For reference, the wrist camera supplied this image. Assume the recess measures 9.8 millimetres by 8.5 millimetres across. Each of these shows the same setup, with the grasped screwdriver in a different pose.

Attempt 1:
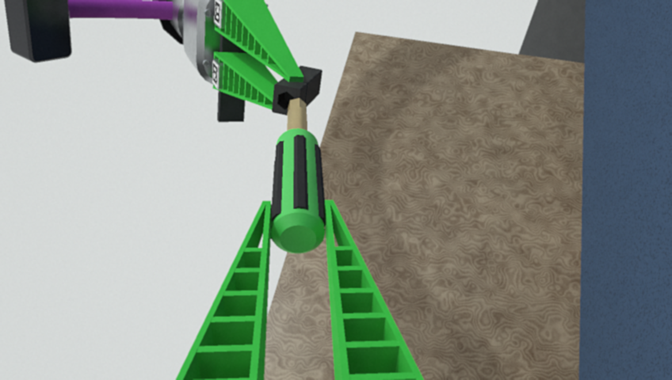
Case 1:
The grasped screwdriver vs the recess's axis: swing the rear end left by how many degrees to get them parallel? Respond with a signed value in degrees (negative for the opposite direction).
+16
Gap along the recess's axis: 5.0 mm

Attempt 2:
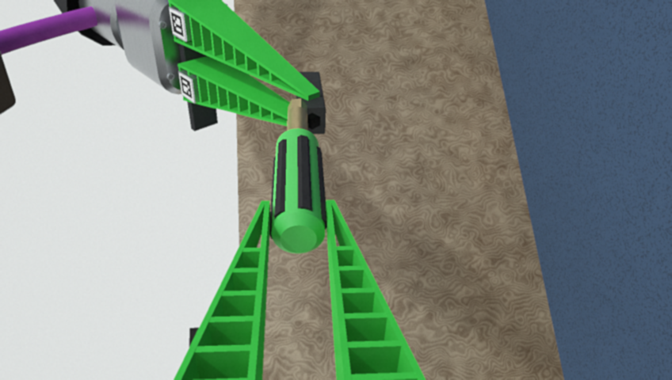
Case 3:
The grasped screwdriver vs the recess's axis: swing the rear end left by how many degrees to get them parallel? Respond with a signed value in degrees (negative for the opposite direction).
-2
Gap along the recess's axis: 2.1 mm
